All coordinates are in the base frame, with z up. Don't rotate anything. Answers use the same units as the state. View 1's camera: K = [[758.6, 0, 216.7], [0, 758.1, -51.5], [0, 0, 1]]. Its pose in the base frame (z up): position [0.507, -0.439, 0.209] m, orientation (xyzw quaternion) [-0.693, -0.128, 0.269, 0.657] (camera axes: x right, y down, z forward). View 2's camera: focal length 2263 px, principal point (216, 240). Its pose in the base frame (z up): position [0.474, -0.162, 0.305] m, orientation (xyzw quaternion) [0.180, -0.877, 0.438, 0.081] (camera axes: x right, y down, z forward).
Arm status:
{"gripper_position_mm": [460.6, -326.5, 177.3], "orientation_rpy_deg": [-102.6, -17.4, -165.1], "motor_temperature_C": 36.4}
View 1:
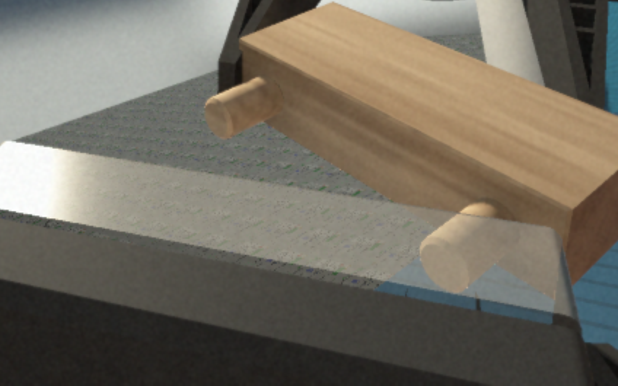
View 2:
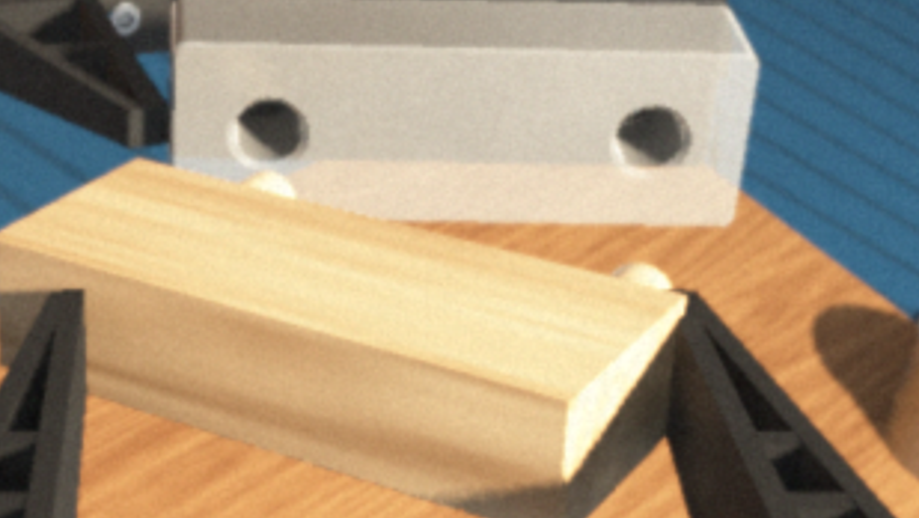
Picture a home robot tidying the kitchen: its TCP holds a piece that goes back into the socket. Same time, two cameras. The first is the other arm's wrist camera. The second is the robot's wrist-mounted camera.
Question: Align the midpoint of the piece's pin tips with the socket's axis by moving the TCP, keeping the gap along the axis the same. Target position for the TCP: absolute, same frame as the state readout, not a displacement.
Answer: [457.9, -327.5, 179.6]

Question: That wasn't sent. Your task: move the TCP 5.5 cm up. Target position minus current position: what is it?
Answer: [0.0, 0.0, 55.0]
